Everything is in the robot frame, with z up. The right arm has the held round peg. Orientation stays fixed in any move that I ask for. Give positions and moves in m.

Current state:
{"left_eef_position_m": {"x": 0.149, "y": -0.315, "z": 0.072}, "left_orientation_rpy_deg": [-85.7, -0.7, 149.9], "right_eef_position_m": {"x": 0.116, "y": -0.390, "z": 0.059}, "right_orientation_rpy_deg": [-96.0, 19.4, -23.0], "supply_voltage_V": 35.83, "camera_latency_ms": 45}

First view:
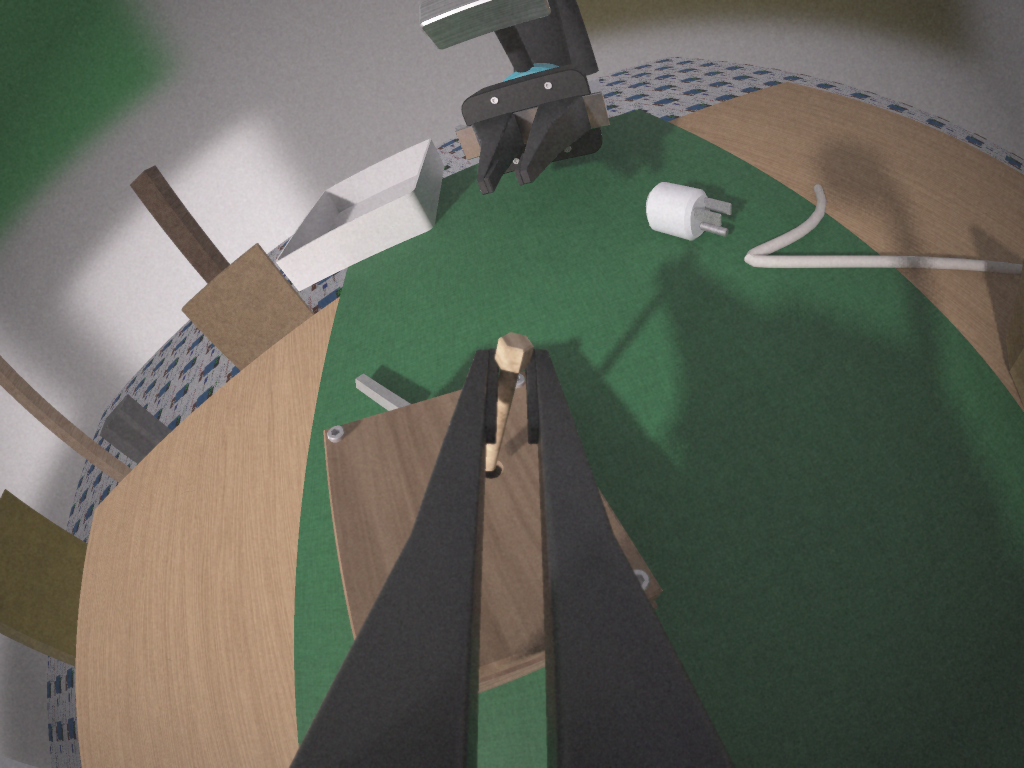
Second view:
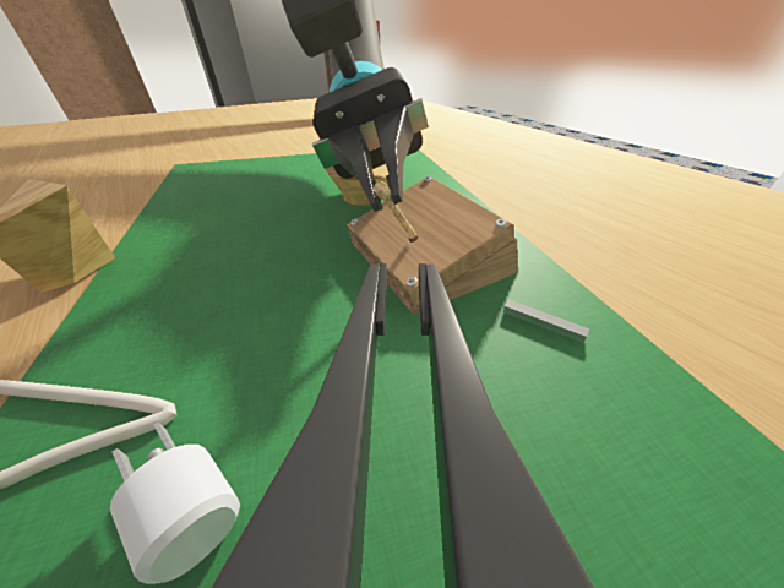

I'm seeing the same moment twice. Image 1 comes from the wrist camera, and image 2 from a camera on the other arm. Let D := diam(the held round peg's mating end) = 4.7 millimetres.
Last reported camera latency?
45 ms
